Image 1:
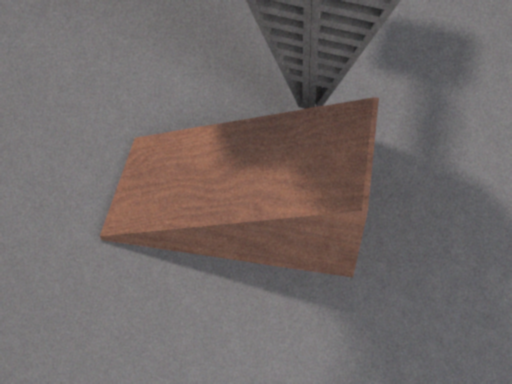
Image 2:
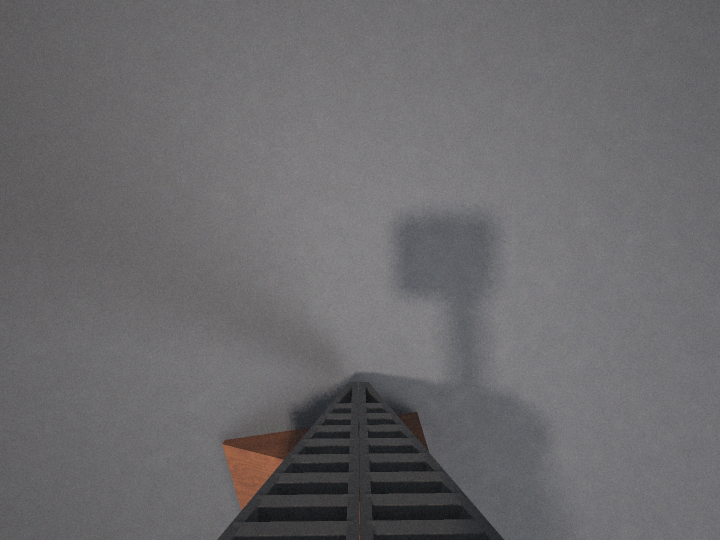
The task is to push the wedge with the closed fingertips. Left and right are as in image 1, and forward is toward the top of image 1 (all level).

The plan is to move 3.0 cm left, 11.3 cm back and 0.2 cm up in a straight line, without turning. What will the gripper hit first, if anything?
The wedge
